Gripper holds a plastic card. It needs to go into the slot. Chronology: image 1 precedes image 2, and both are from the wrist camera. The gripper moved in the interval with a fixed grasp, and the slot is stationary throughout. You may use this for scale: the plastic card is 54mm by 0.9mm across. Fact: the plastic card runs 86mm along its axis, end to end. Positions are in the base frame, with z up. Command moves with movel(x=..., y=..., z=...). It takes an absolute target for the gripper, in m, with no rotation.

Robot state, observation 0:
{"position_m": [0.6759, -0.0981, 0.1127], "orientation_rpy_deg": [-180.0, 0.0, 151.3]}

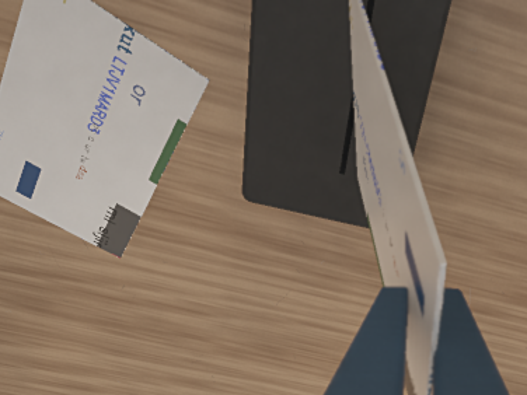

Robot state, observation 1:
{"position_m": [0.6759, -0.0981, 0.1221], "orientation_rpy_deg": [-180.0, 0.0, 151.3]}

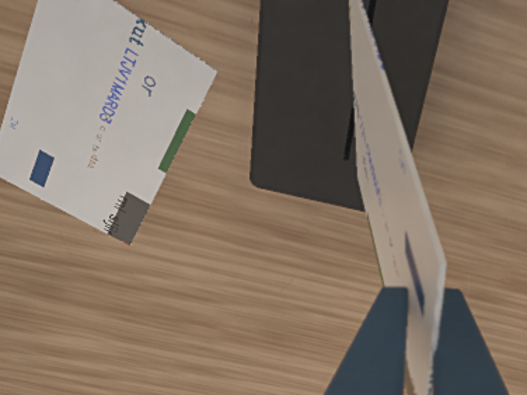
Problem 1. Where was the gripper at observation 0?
[0.6759, -0.0981, 0.1127]
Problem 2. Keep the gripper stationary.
movel(x=0.6759, y=-0.0981, z=0.1221)
